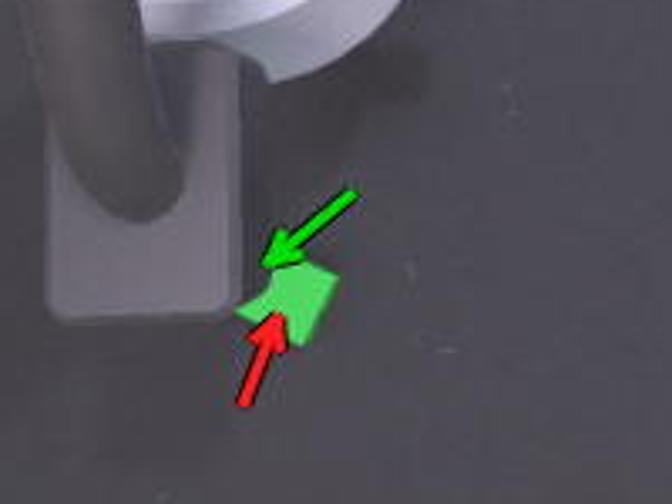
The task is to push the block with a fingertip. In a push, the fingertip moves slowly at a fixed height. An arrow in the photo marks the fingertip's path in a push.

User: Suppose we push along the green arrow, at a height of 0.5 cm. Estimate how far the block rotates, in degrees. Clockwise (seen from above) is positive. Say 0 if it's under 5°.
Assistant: -28
